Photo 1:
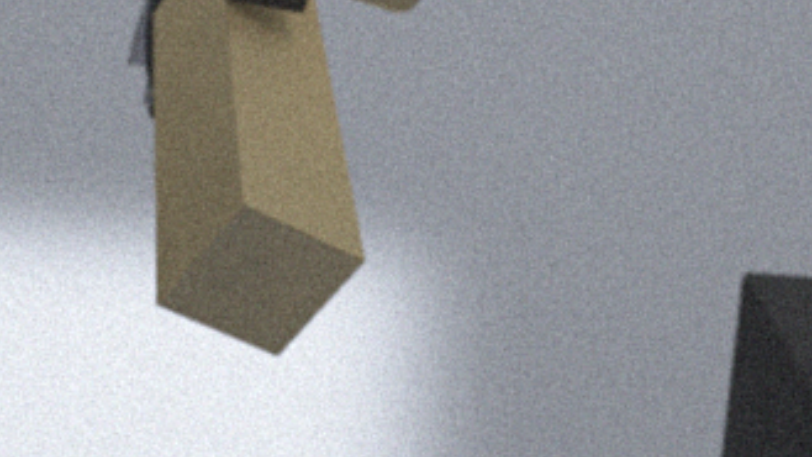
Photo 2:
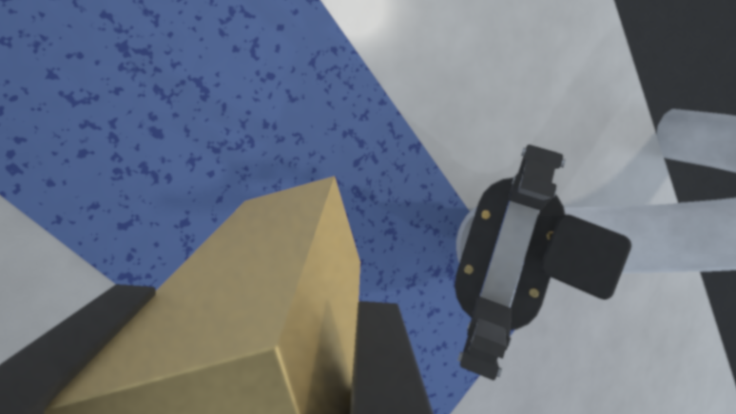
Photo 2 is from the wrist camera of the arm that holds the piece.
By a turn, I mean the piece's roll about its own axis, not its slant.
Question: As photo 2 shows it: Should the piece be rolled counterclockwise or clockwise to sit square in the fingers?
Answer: Clockwise
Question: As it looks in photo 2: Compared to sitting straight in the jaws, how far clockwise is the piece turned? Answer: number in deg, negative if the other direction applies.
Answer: -20
